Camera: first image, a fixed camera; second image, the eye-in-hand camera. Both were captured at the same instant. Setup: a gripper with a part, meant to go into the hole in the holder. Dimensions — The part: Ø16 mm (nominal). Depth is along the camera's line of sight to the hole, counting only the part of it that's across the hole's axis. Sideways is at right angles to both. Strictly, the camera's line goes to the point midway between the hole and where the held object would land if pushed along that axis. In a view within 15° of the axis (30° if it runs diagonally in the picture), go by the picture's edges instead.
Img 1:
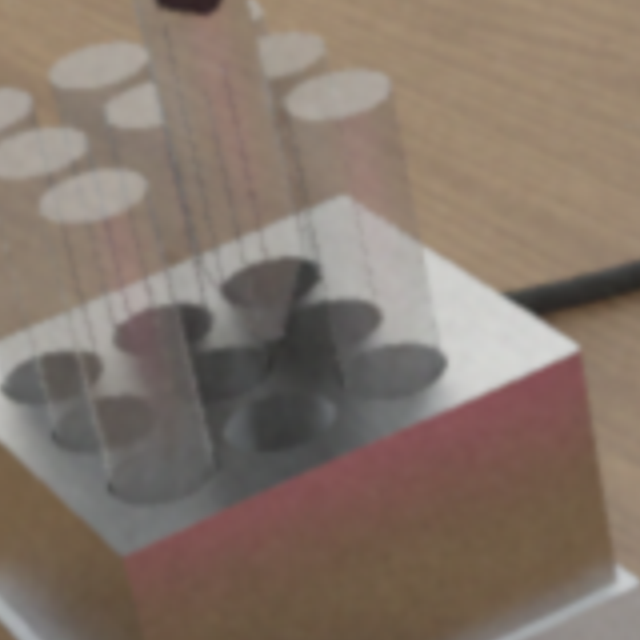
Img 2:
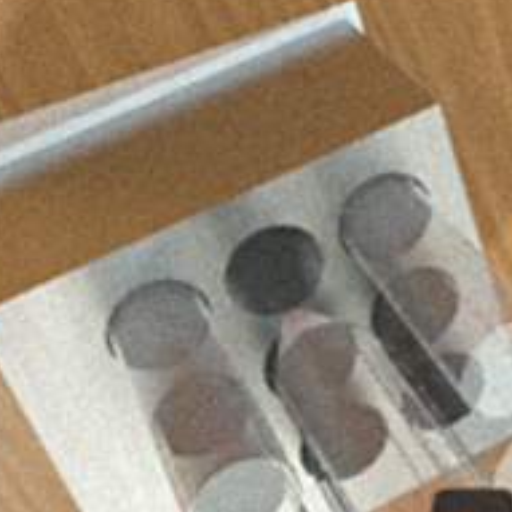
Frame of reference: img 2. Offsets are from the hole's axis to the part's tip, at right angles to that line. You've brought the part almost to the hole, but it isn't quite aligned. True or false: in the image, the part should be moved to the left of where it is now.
False

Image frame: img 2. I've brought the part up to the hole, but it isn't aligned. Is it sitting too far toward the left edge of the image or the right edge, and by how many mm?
The left edge, 2 mm
